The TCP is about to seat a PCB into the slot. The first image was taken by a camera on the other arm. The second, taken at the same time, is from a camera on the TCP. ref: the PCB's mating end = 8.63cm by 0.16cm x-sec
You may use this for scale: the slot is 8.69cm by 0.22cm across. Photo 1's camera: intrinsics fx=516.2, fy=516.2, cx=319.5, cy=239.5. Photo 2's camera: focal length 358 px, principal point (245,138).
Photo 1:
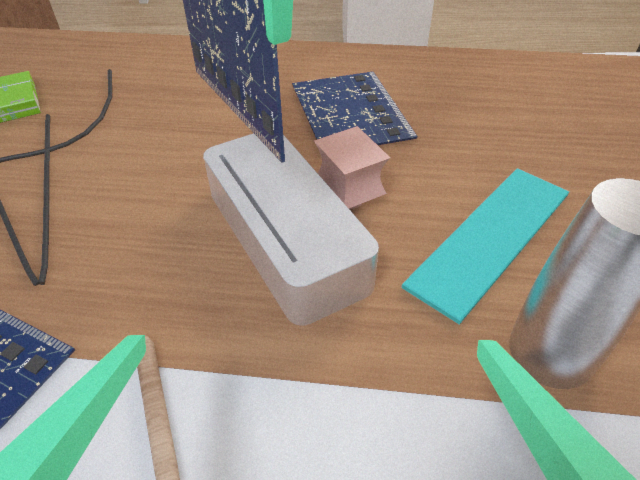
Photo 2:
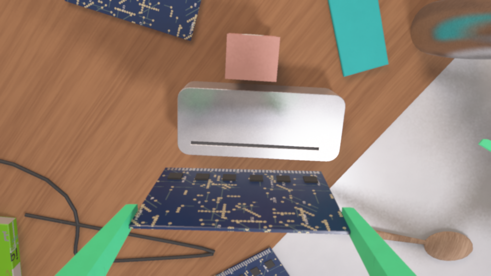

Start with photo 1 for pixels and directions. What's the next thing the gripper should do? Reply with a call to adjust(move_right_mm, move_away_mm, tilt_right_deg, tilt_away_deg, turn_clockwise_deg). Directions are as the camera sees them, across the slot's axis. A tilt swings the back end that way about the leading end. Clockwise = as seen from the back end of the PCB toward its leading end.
adjust(2.4, -8.2, 0, -2, 2)

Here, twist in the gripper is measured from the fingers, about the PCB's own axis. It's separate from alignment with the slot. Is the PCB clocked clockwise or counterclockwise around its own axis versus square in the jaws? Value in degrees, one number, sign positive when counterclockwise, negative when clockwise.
0
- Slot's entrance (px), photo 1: (253,202)
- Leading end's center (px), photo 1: (235,112)
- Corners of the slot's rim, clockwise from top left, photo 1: (219,156), (223,155), (296,258), (291,260)
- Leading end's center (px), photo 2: (243,170)
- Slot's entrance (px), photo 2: (255,145)
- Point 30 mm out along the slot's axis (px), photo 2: (257,161)
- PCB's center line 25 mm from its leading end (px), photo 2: (241,189)
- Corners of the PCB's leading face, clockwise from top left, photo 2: (169,167), (317,171), (317,173), (169,170)
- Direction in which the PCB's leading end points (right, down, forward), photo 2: [0.02, -0.28, 0.96]
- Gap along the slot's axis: 45.2 mm
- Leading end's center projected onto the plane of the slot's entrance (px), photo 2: (242,144)
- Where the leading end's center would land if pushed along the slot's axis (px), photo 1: (247,191)
